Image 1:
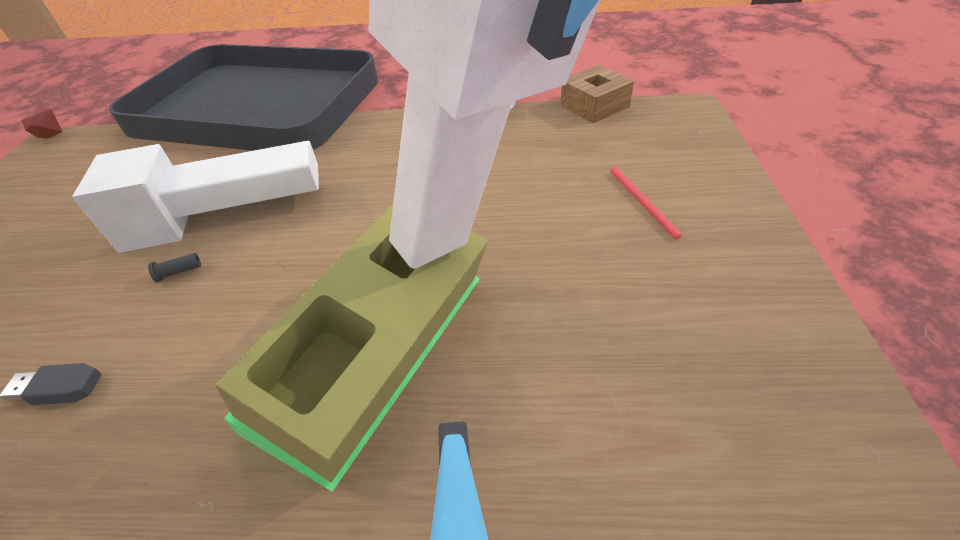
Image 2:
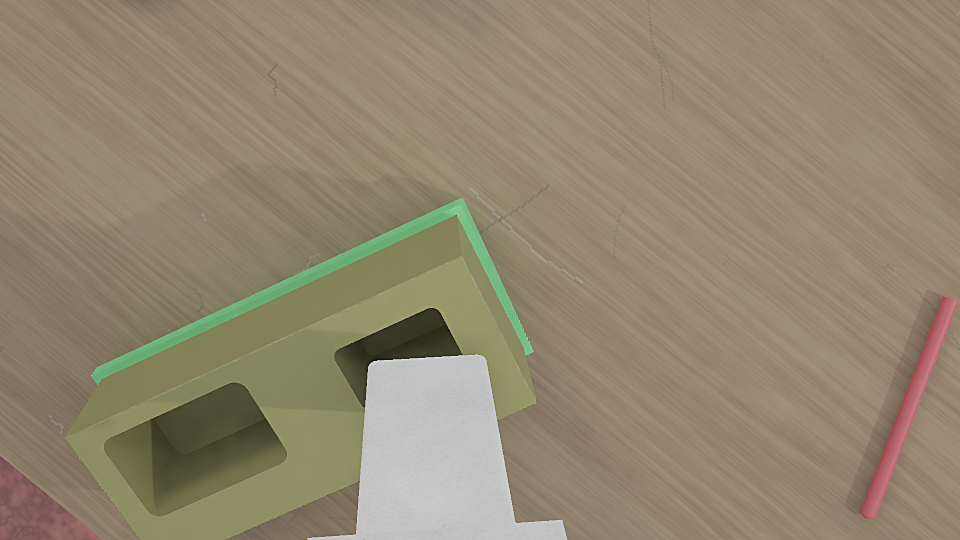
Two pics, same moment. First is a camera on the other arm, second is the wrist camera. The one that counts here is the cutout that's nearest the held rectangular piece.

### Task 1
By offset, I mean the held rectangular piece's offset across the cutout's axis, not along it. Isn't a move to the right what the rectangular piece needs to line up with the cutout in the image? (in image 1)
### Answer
No
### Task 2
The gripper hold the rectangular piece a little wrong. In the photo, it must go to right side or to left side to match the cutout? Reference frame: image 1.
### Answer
Left side
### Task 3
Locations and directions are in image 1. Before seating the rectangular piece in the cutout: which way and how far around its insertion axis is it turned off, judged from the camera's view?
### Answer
clockwise 23°
